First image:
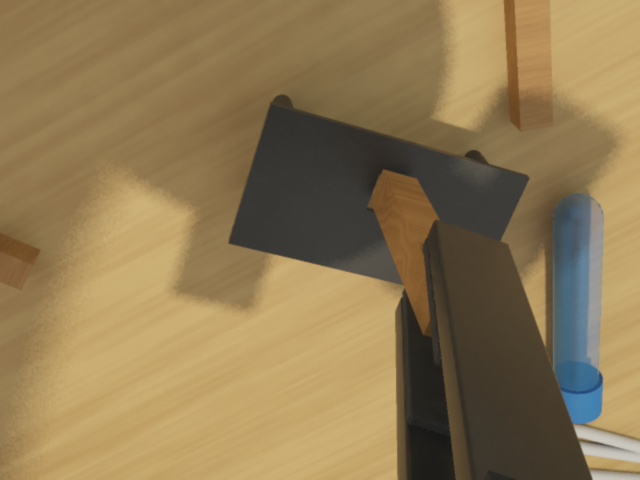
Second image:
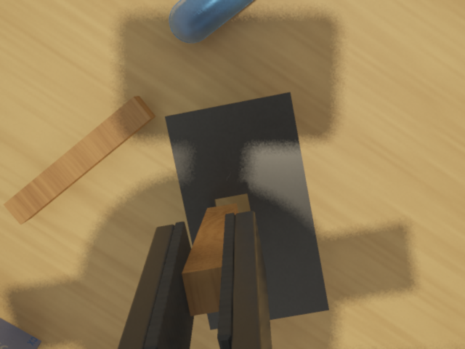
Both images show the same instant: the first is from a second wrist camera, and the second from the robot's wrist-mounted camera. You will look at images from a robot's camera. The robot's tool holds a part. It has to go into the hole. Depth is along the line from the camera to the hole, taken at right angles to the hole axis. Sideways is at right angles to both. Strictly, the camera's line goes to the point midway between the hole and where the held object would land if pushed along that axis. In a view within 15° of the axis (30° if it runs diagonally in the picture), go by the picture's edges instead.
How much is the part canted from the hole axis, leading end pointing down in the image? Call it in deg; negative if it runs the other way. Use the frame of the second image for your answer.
0.4
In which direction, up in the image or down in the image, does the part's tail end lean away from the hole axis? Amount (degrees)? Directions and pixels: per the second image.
0.4° up
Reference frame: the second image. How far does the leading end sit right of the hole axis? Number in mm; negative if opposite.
-2.4
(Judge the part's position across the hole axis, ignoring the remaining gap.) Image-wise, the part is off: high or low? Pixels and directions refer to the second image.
Low
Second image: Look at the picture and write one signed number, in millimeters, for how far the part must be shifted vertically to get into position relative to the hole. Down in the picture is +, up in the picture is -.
-1.5 mm
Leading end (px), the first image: [393, 190]
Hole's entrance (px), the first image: [391, 197]
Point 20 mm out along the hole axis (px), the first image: [409, 236]
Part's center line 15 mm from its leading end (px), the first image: [407, 218]
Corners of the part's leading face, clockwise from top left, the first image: [383, 169], [416, 178], [403, 210], [370, 201]
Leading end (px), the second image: [224, 219]
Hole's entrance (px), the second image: [233, 212]
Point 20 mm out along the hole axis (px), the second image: [230, 232]
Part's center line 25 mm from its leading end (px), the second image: [218, 246]
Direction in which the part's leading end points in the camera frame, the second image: [0.03, -0.15, 0.99]
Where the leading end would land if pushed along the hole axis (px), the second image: [225, 217]
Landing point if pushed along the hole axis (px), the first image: [391, 186]
